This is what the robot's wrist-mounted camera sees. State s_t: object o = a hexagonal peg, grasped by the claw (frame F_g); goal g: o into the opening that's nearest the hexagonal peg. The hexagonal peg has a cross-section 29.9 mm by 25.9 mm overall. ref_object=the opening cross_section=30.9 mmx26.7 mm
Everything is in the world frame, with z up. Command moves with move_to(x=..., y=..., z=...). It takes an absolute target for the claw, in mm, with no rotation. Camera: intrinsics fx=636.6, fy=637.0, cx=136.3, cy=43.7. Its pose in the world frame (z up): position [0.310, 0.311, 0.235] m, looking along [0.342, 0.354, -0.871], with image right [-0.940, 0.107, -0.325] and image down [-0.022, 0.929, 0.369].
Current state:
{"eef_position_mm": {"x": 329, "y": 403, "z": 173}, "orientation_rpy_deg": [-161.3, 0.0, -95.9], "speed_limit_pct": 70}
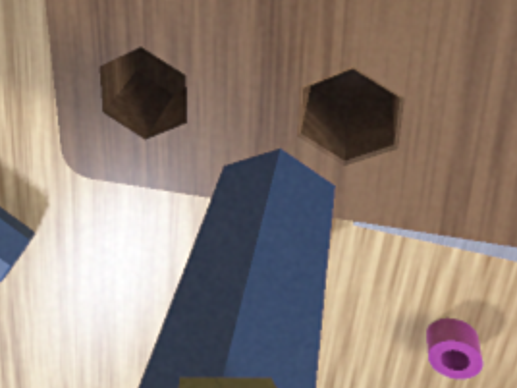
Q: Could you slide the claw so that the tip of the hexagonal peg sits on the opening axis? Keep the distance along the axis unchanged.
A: move_to(x=314, y=403, z=173)
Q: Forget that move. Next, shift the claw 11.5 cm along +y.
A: move_to(x=329, y=518, z=173)
